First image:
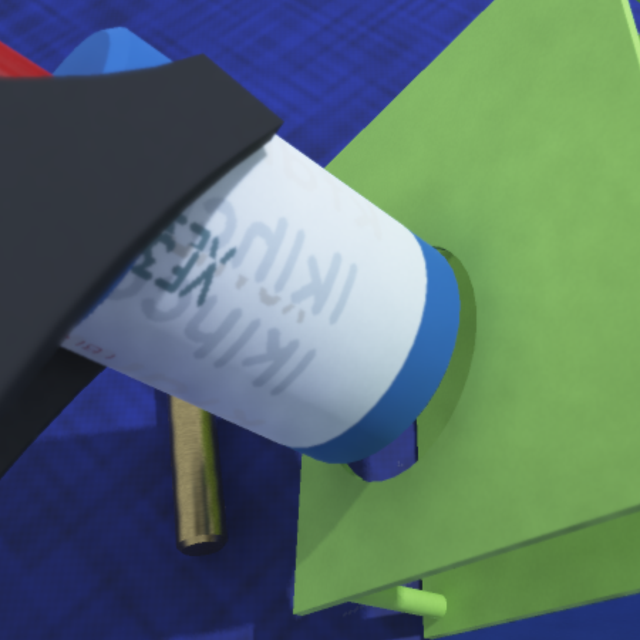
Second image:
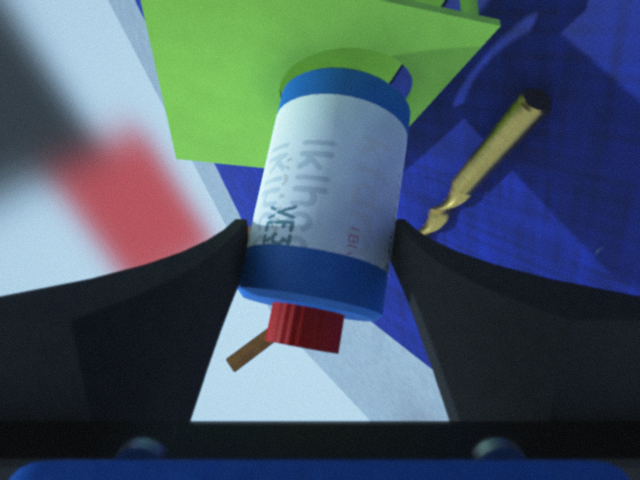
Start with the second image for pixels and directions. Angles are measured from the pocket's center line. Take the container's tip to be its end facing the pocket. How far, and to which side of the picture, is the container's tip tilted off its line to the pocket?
10° to the right
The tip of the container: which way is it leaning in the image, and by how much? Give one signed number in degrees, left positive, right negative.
-10°
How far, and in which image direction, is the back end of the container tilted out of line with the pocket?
10° to the left
